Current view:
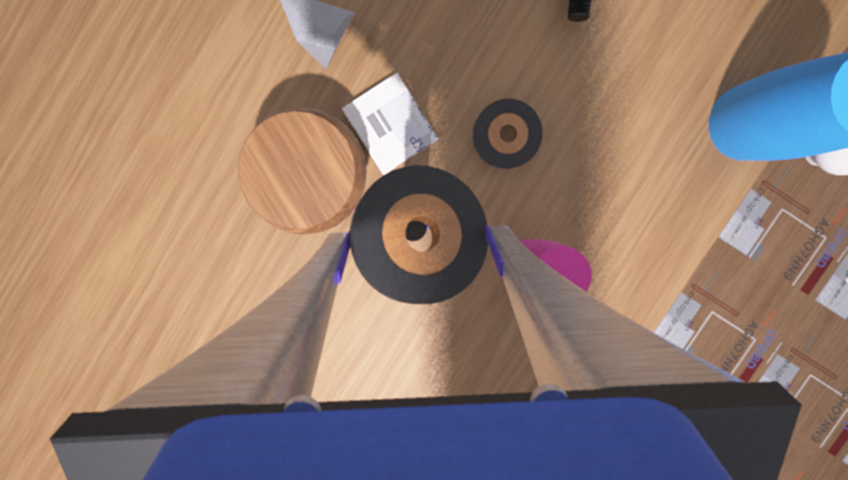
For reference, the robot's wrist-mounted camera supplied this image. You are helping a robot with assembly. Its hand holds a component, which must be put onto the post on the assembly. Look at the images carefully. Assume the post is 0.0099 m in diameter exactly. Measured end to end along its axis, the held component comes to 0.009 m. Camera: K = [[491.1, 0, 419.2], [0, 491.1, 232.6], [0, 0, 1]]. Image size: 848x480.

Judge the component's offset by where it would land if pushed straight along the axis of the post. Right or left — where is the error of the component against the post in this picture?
Right

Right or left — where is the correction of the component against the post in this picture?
Left

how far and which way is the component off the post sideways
1 mm right

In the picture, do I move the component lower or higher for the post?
Move it higher in the picture.

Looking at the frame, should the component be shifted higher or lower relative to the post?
Higher

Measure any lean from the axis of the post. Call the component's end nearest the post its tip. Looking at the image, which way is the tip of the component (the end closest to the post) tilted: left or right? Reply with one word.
left

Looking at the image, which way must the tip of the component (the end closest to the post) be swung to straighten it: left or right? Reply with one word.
right

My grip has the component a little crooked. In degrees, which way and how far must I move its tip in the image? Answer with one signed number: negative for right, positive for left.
-13.7°

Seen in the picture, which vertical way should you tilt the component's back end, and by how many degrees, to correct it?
Down, 11.4°

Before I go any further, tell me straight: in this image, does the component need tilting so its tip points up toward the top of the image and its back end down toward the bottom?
Yes
